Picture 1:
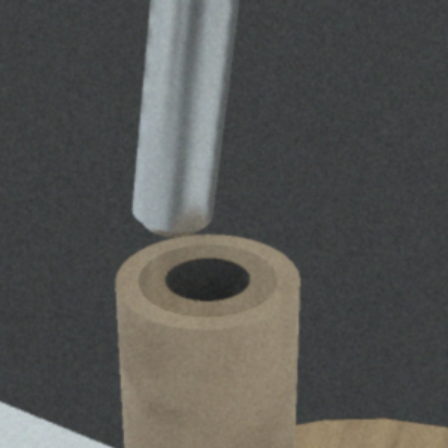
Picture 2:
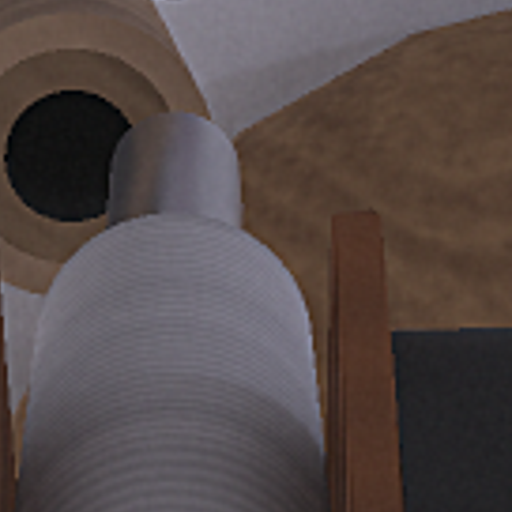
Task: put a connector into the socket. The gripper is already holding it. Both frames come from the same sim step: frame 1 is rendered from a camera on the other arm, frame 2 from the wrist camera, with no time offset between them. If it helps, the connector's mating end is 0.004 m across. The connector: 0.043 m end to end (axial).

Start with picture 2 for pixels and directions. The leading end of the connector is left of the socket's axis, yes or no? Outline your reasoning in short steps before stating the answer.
Tip at (175,169), socket at (71,156)
Gap along the axis ≈ 1.8 mm
Pushed straight in, it lands at (171,160)
Its miss has a component of 99.6 px right
Scale that way ≈ 31.83 px/mm
Offset = 99.6 / 31.83 = 3.1 mm
=> No

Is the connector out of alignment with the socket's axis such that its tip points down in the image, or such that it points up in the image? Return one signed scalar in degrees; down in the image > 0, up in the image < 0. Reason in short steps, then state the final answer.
Tip at (175,169)
30 mm back along its center line: (172,503)
If it were straight, that would be at (265,385)
The difference has a component of 118.1 px down in the image
At about 42.28 px/mm, that's 118.1 / 42.28 = 2.8 mm
Its rear end leans asin(2.8 / 30) = 5° that way, so its tip points up in the image
=> -5

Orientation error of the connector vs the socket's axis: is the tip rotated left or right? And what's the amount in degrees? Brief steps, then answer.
Tip at (175,169)
30 mm back along its center line: (172,503)
If it were straight, that would be at (265,385)
The difference has a component of 91.8 px left
At about 43.22 px/mm, that's 91.8 / 43.22 = 2.1 mm
Its rear end leans asin(2.1 / 30) = 4° that way, so its tip points right
=> Right, 4°
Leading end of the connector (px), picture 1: (171,223)
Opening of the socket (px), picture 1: (207,279)
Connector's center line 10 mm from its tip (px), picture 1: (191,30)
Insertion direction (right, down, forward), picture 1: [0.01, 0.80, 0.60]
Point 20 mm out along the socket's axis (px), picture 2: (103,280)
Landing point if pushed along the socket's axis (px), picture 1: (172,254)
